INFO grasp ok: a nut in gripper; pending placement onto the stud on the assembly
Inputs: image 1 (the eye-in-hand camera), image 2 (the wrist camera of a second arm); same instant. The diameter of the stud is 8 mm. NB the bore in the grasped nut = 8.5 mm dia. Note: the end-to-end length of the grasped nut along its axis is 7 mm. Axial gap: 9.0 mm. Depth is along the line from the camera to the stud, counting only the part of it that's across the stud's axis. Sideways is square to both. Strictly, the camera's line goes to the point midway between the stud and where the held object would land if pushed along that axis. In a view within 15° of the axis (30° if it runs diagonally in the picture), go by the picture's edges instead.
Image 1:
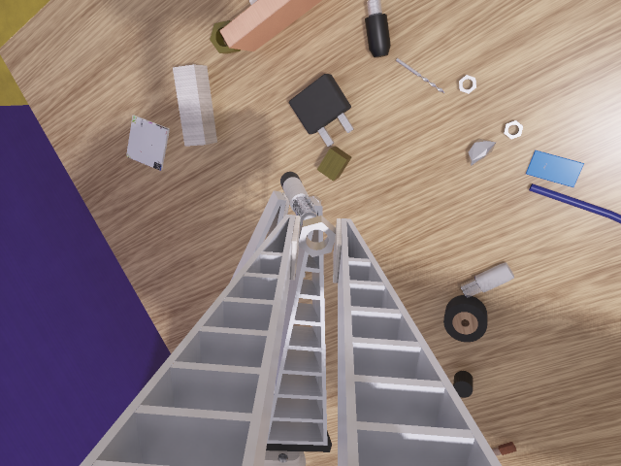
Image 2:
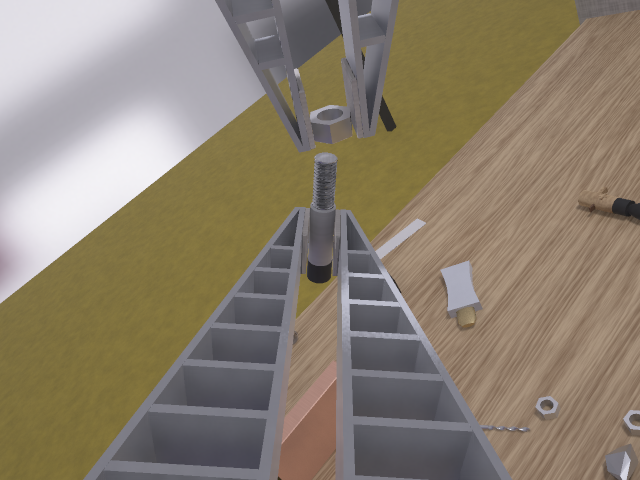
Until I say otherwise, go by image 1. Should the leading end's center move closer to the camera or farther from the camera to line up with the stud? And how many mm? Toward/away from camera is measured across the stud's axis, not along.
Closer, 1.7 mm
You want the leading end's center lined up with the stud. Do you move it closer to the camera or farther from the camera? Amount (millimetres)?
Closer, 1.7 mm
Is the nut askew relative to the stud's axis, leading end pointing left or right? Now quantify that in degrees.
Right, 11°
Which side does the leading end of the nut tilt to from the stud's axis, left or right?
Right
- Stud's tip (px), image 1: (309, 220)
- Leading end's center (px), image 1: (317, 232)
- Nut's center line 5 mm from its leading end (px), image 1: (317, 237)
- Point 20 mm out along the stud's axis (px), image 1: (319, 241)
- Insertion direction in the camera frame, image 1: [-0.18, -0.40, 0.90]
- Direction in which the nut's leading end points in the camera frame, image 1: [0.02, -0.41, 0.91]
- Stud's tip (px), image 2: (326, 157)
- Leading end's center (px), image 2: (332, 133)
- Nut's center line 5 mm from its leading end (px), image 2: (330, 119)
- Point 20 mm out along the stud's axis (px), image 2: (329, 99)
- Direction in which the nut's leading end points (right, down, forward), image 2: [0.15, 0.77, 0.62]
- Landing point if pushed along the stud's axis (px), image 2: (331, 158)
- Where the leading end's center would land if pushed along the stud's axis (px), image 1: (312, 223)
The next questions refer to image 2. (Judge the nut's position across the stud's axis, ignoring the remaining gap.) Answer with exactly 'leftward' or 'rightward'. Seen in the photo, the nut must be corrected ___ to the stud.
leftward
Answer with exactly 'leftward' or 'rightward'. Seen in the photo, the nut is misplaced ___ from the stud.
rightward
